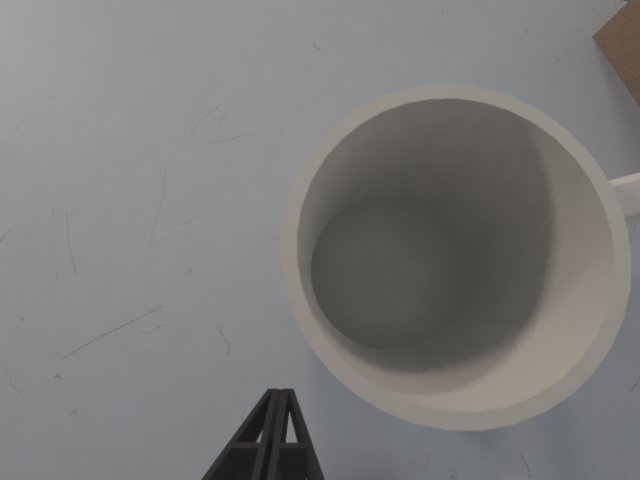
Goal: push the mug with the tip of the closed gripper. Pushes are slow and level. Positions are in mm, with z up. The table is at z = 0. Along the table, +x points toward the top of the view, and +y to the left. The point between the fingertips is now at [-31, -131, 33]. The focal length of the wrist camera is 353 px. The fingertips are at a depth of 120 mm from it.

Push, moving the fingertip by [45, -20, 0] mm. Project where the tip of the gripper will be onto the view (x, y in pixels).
[338, 265]

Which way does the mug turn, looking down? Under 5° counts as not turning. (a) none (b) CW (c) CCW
b
